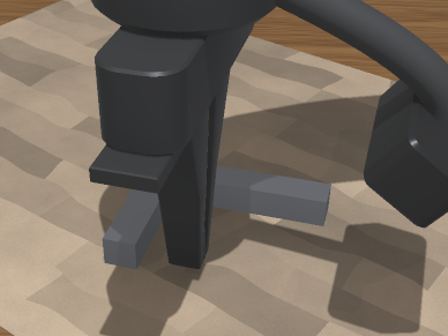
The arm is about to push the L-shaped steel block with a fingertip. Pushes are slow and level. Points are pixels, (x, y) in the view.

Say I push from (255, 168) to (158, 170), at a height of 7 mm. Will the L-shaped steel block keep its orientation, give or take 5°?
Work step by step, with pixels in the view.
In the view, it goes mostly left.
The center of mass is at (201, 199).
The push's line passes above the center of mass.
Pushing left, above the center of mass, turns it counterclockwise.
Answer: No.
